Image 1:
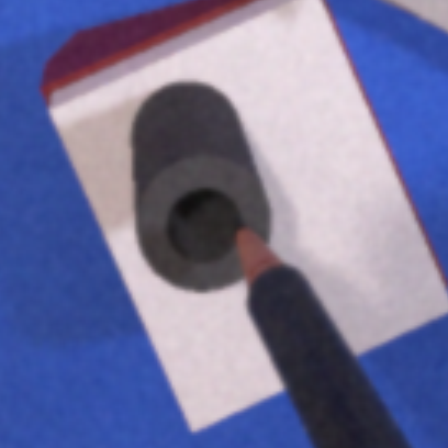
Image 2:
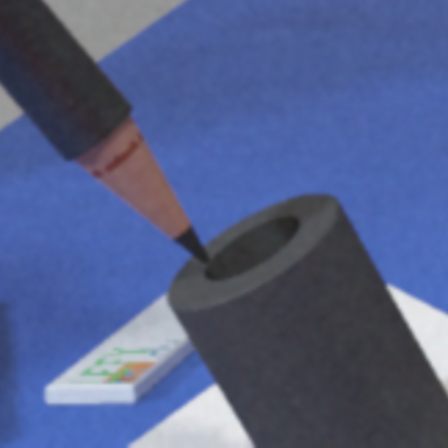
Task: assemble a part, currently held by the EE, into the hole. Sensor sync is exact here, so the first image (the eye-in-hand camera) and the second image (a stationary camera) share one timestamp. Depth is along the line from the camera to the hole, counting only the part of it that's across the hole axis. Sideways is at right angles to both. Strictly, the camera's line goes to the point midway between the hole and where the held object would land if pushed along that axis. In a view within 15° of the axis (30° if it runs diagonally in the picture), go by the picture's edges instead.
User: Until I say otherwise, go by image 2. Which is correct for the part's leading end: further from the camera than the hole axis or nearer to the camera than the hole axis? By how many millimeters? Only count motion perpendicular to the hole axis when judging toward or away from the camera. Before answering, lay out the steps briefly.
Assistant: Image 2: leading end at (207, 261), hole at (252, 248)
Image 1: leading end at (235, 219), hole at (204, 225)
Let g be the gap along the axis, d the offset away from image 2's camera, and s the offset to the right in image 2
s ≈ -5.8 mm
In image 2 it looks 1.5 mm out along the axis: 0.94 g + 0.33 d = 1.5
In image 1 it looks 0.2 mm out along the axis: 0.48 g + 0.87 d + 0.03 s = 0.2
Solving: g = 1.8 mm, d = -0.6 mm
=> 0.6 mm nearer
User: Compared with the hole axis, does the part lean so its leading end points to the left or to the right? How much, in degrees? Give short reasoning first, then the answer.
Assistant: Leading end at (207, 261)
30 mm back along its center line: (61, 89)
If it were straight, that would be at (94, 70)
The difference has a component of 38.0 px to the left
At about 8.17 px/mm, that's 38.0 / 8.17 = 4.7 mm
Its tail end leans asin(4.7 / 30) = 9° that way, so its leading end points to the right
=> 9° right
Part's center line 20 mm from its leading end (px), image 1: (273, 288)
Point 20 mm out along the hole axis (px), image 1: (217, 292)
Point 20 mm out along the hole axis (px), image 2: (179, 122)
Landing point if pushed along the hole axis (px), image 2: (213, 273)
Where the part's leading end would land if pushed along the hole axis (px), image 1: (234, 214)
